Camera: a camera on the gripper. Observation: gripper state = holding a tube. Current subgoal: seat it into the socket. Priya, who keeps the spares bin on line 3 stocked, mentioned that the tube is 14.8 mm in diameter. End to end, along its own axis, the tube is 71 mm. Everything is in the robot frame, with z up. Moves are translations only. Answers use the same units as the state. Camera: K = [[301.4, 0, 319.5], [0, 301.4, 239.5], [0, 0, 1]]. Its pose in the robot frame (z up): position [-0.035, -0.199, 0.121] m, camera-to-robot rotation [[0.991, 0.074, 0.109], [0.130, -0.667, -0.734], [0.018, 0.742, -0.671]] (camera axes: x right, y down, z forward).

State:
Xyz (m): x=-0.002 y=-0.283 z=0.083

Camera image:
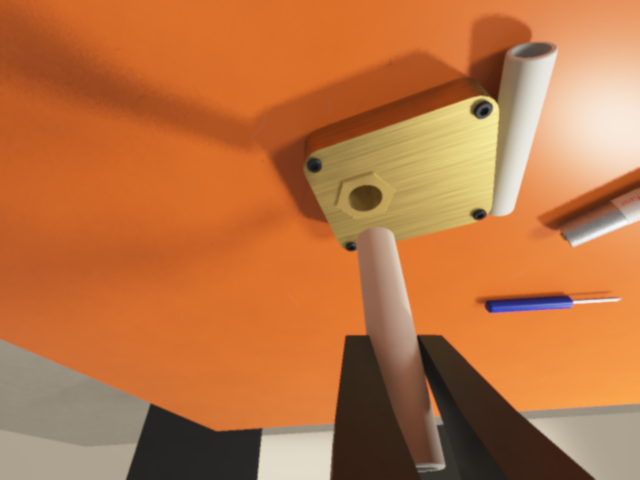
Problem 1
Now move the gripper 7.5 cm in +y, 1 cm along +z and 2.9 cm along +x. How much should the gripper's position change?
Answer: x=0.029 y=0.075 z=0.010

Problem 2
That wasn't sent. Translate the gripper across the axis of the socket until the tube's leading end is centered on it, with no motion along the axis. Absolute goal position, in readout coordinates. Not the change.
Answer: x=-0.003 y=-0.282 z=0.083
